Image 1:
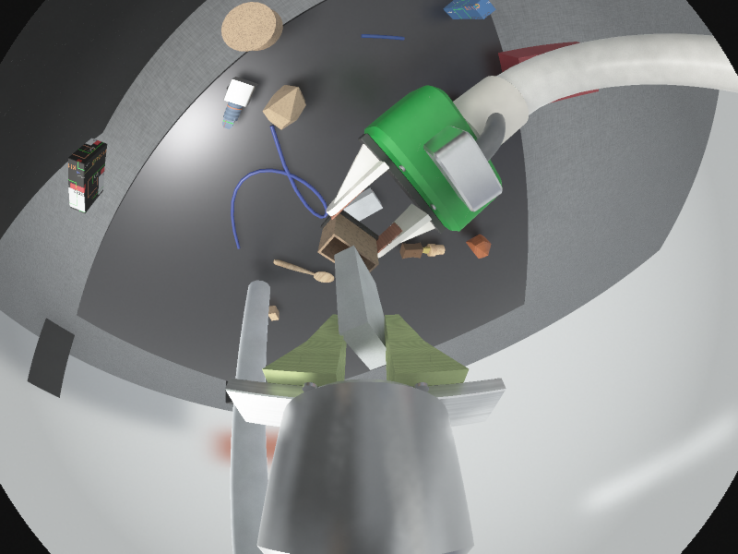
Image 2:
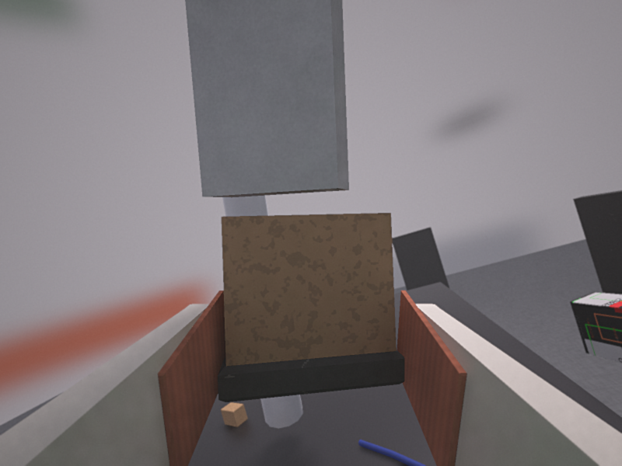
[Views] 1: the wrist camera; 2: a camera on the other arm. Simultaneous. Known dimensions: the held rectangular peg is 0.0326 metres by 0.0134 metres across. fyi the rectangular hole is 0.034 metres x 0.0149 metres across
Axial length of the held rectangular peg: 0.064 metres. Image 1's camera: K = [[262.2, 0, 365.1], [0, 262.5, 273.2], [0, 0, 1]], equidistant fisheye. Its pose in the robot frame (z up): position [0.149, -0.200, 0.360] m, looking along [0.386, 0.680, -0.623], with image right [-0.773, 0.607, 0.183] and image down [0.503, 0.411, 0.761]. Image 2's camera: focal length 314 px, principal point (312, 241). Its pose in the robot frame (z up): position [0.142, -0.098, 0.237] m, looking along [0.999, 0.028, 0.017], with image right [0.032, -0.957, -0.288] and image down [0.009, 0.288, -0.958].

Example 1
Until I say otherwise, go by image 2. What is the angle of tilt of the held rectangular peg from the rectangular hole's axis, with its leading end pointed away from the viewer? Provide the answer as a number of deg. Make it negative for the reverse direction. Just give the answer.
+7

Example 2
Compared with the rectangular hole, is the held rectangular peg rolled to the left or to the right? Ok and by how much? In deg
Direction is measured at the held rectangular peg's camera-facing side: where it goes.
left, 25 degrees

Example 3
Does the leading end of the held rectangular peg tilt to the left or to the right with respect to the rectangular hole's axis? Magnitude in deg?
right, 1 degree

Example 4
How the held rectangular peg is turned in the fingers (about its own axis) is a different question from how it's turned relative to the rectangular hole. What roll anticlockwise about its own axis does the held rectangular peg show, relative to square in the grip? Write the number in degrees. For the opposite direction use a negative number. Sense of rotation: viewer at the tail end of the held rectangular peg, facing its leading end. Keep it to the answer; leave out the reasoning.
+25
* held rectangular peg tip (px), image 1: (355, 269)
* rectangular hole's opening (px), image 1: (348, 258)
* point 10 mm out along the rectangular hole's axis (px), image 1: (348, 267)
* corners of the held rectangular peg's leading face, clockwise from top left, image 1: (334, 254), (354, 245), (375, 282), (357, 290)
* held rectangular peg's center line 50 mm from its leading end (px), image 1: (365, 326)
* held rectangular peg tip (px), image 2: (277, 193)
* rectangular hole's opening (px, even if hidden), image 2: (304, 218)
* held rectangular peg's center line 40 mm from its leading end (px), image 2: (266, 15)
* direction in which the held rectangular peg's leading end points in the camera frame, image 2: [0.05, 0.99, 0.11]
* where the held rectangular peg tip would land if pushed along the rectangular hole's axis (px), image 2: (278, 218)
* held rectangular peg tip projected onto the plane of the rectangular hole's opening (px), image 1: (355, 263)
